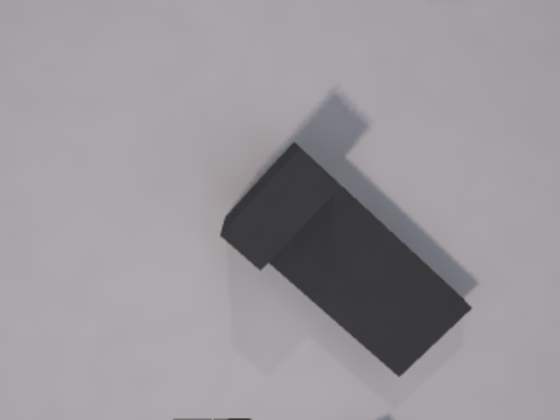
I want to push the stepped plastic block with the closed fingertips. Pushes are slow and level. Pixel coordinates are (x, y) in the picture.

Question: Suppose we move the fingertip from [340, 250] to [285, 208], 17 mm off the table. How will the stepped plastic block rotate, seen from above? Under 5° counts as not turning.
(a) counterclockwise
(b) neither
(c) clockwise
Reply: b

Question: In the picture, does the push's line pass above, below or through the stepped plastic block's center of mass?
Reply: Through it

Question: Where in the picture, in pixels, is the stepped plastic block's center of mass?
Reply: [331, 248]

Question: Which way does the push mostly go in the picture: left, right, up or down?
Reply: left
